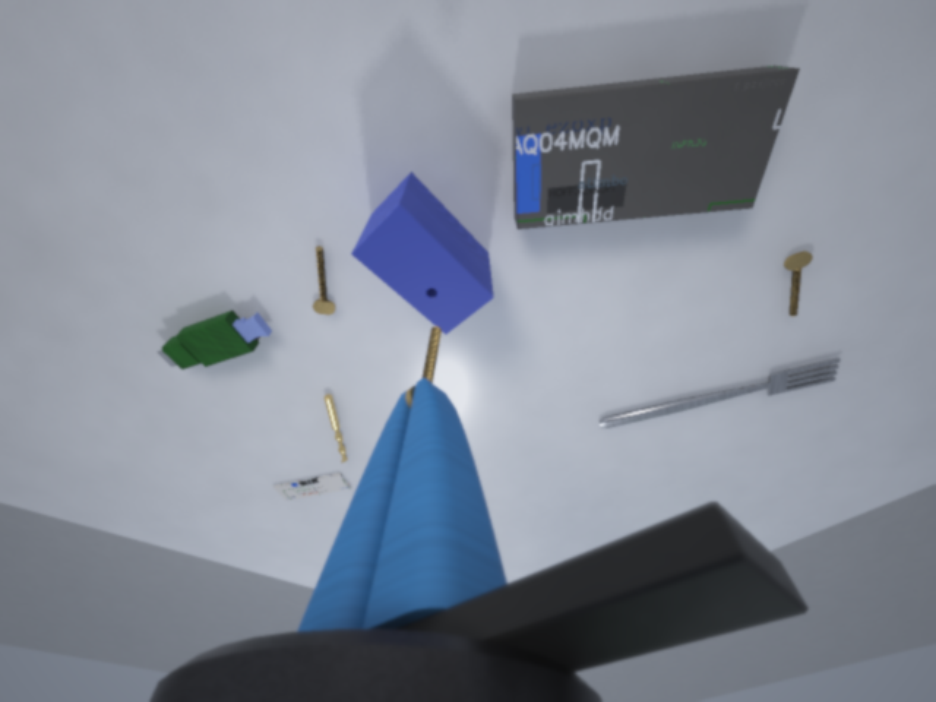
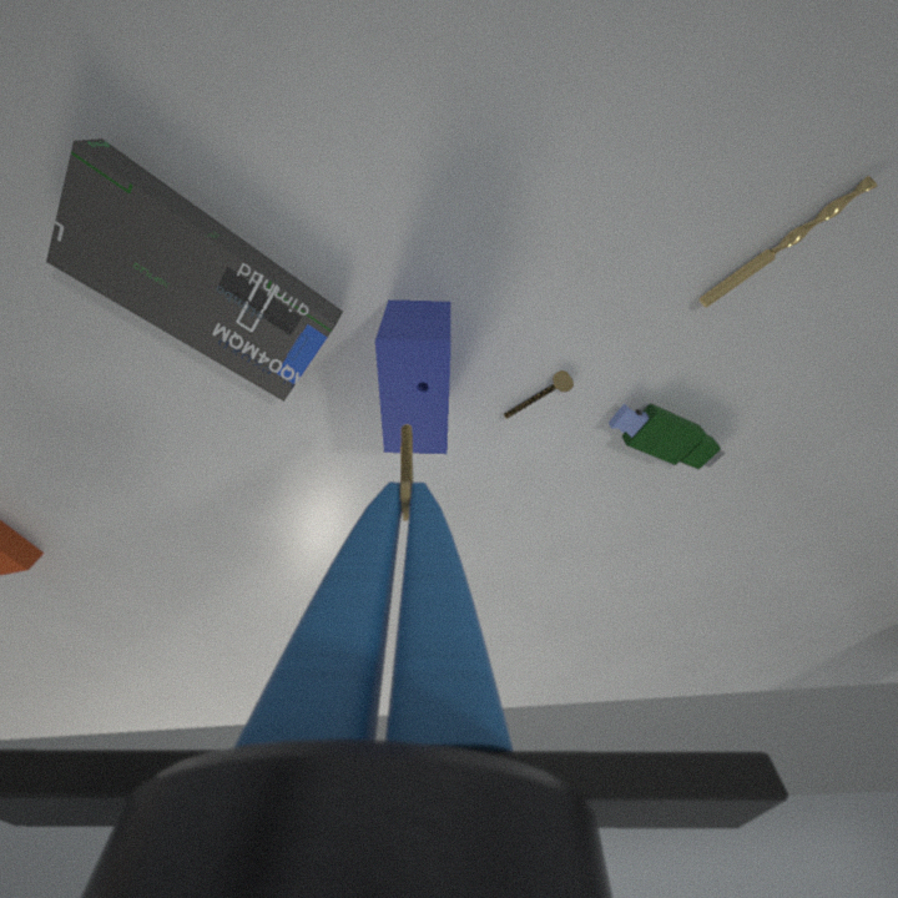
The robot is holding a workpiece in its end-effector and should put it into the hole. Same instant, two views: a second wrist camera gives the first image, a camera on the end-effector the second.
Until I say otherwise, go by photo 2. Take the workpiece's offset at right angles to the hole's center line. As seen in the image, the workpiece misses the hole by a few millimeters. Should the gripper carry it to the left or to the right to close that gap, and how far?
To the right, 4 mm
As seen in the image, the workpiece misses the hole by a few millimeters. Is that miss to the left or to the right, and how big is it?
To the left, 4 mm
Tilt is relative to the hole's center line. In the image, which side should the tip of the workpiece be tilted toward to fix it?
Right
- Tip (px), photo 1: (436, 330)
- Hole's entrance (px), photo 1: (431, 293)
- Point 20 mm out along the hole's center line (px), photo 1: (428, 320)
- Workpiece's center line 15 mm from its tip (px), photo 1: (431, 358)
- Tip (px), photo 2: (406, 428)
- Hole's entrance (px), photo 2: (422, 387)
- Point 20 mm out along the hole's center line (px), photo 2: (420, 415)
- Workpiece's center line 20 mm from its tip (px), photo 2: (406, 466)
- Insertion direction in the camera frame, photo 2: [0.00, -0.62, 0.79]
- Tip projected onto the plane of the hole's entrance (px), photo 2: (412, 385)
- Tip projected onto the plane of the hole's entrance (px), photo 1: (440, 288)
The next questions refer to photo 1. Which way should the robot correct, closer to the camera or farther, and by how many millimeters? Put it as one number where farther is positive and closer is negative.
+3 mm
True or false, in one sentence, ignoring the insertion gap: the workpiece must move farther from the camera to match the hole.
True, it must move farther from the camera.
